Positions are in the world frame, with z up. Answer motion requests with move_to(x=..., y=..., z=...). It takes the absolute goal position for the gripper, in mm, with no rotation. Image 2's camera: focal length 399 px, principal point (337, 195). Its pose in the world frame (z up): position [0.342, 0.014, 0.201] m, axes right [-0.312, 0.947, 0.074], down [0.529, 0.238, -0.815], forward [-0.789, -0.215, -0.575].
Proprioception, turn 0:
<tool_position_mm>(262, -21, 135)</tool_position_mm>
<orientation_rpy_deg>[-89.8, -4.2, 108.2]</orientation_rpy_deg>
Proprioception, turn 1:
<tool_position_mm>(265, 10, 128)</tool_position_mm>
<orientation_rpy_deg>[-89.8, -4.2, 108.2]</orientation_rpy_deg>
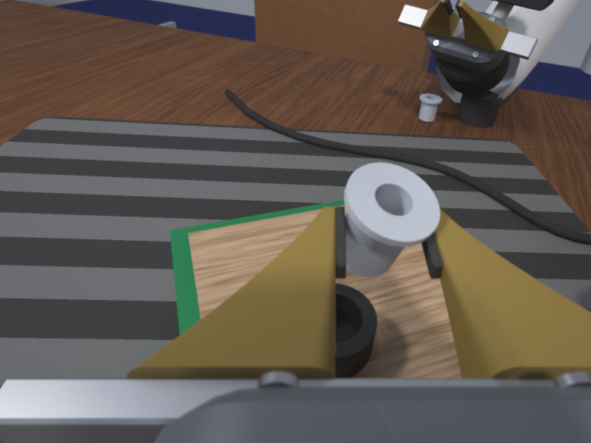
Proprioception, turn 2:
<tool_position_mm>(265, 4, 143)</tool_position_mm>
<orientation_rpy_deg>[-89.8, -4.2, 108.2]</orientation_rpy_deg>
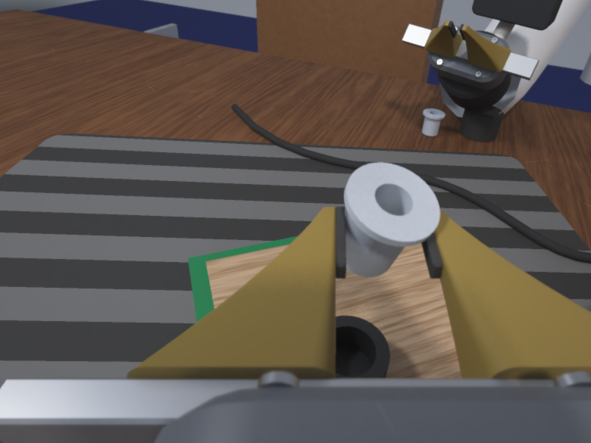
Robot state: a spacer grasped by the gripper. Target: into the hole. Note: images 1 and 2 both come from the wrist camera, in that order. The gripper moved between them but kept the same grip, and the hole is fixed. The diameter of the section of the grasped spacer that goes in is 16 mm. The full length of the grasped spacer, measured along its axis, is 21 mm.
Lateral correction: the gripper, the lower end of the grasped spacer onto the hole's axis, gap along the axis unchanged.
move_to(x=264, y=4, z=143)
